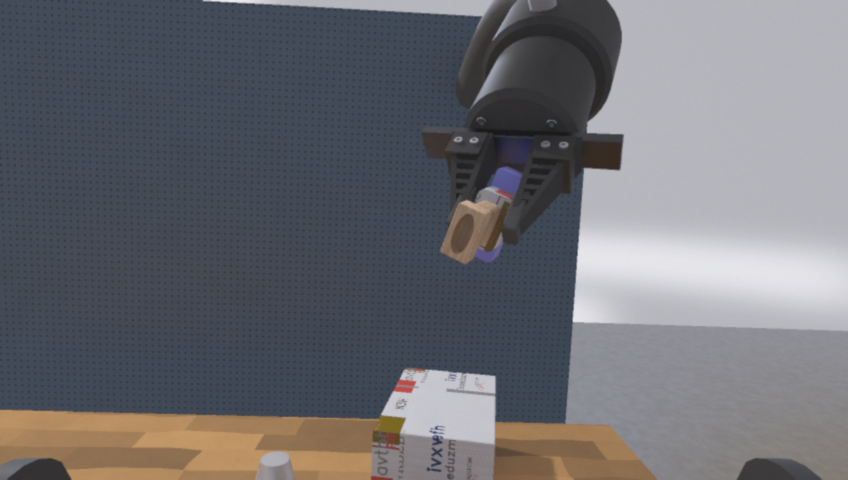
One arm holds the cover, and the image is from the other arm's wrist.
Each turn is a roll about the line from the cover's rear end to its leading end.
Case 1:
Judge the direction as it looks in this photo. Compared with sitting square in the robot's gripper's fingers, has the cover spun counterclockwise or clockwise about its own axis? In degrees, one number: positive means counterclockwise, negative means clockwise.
-19
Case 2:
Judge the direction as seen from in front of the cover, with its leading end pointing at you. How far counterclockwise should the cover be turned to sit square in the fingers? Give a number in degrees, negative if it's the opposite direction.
19
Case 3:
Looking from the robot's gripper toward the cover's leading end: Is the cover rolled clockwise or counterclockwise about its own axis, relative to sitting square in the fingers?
Counterclockwise
